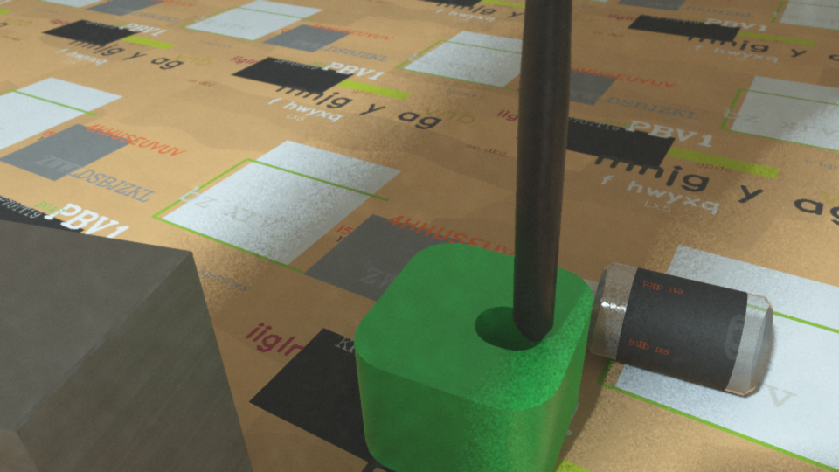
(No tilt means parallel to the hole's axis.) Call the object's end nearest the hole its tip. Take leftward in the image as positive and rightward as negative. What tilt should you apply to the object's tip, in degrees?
1.6°

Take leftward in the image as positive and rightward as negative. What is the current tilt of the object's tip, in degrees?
-1.6°

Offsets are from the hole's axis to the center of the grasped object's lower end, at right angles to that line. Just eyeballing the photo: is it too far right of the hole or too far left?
It's too far right.

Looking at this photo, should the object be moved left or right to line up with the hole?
It should be moved left.

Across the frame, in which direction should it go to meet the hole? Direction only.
left

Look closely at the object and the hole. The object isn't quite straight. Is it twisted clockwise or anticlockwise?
clockwise

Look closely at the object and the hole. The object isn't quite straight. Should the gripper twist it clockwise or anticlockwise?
anticlockwise

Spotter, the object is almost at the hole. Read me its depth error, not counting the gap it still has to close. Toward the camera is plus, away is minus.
+1 mm
